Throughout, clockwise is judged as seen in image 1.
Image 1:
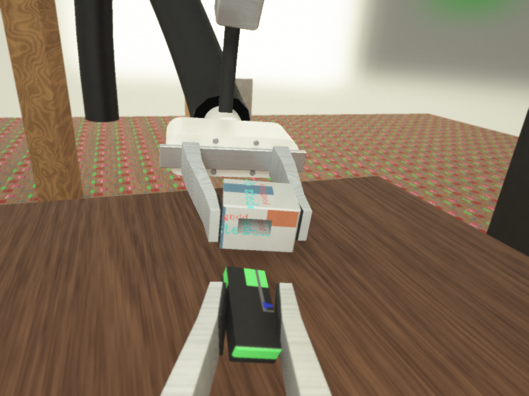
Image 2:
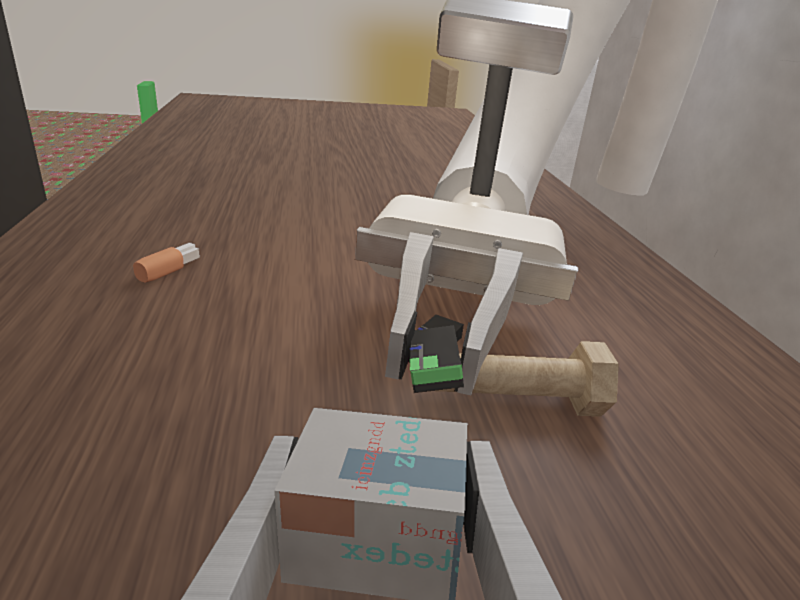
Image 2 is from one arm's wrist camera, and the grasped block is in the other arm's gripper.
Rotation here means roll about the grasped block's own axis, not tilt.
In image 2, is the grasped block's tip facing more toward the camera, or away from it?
Toward
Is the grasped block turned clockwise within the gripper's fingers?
Yes
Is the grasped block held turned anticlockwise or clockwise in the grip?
Clockwise
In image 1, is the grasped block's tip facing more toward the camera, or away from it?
Away
